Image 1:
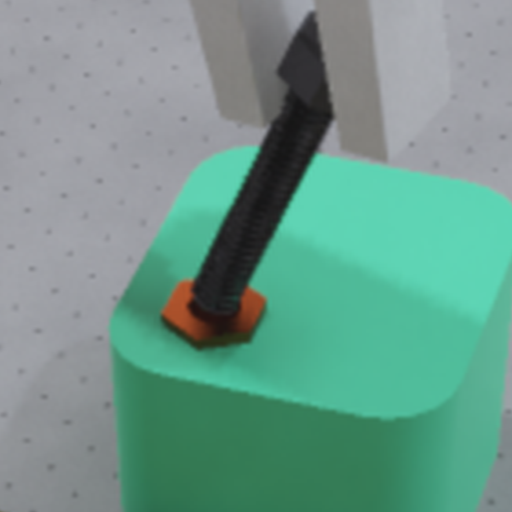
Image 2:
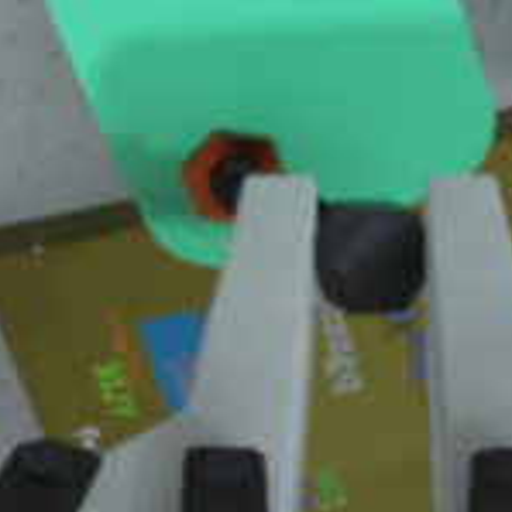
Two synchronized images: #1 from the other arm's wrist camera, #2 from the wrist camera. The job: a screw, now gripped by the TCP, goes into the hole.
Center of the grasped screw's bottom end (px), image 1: [213, 297]
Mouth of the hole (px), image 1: [214, 306]
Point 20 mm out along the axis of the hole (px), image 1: [211, 197]
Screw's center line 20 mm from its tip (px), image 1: [263, 198]
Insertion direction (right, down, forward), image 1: [0.02, 0.64, 0.77]
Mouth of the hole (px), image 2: [235, 181]
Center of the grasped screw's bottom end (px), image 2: [234, 185]
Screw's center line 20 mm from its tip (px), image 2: [287, 213]
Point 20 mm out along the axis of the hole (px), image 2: [242, 245]
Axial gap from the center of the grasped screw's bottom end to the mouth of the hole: 1.6 mm
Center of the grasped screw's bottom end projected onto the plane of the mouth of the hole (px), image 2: [234, 181]
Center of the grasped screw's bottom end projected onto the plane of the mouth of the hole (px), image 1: [213, 305]
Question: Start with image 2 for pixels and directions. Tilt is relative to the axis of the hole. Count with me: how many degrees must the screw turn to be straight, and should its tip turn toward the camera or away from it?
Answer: 12.6 degrees, toward the camera.
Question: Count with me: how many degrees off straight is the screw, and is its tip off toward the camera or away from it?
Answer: 12.6 degrees, away from the camera.
